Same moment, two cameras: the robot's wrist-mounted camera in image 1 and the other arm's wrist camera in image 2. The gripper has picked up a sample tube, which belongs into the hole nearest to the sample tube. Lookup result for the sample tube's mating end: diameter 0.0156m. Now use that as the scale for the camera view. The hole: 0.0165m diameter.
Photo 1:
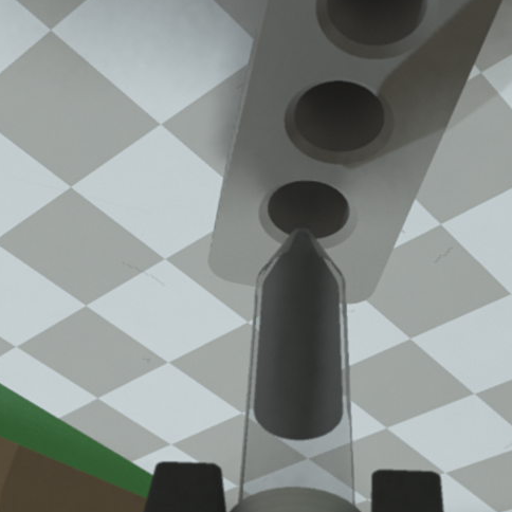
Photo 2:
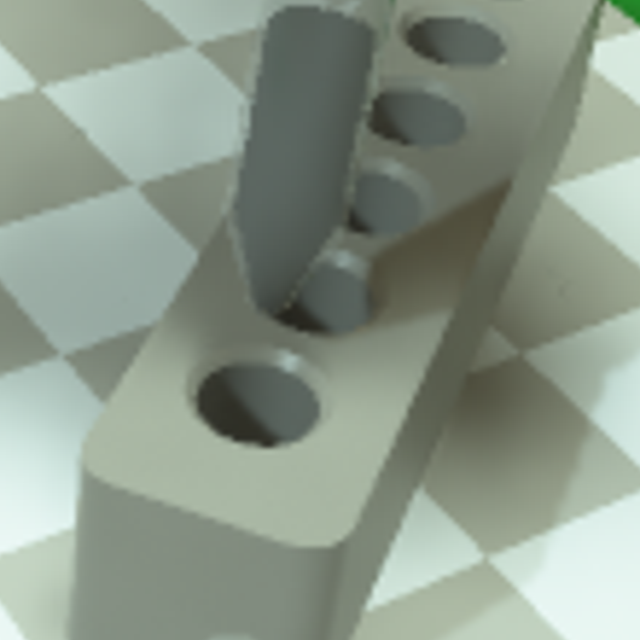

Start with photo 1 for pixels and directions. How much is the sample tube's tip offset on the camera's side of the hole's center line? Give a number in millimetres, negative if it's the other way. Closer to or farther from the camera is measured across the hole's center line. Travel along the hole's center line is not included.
4.9
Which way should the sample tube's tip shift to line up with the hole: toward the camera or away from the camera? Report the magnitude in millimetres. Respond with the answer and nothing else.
4.9 mm away
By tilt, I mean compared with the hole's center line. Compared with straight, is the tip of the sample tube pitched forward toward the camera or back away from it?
The tip is pitched back away from the camera.
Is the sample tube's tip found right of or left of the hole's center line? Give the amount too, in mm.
0.9 mm left
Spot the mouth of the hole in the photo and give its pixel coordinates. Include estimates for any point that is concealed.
[308, 216]
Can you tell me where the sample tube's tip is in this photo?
[301, 236]
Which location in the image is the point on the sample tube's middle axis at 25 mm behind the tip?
[299, 333]
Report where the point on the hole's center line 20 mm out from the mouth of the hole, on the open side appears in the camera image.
[302, 294]
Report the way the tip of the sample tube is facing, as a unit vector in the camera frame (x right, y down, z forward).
[0.03, -0.57, 0.82]
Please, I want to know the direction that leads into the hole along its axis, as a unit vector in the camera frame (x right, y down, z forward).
[0.07, -0.66, 0.74]
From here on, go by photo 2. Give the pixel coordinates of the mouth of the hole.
[259, 394]
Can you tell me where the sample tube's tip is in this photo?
[266, 310]
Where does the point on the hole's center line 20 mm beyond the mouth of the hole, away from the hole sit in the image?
[275, 276]
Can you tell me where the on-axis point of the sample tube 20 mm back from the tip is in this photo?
[292, 179]
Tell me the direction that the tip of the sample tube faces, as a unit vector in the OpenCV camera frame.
[-0.14, 0.84, 0.52]
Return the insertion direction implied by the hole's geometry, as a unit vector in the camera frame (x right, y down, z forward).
[-0.08, 0.79, 0.61]
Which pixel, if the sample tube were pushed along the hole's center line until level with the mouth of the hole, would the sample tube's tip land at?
[258, 369]
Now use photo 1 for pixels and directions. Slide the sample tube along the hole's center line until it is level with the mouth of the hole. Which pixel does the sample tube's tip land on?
[304, 198]
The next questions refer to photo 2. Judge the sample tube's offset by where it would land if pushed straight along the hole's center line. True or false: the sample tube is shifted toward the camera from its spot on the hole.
False
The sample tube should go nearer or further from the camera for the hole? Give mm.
Nearer, 5.0 mm.
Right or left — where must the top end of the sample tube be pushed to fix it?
It must be pushed to the left.
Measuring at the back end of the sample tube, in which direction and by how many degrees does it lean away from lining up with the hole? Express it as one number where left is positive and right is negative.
-3°
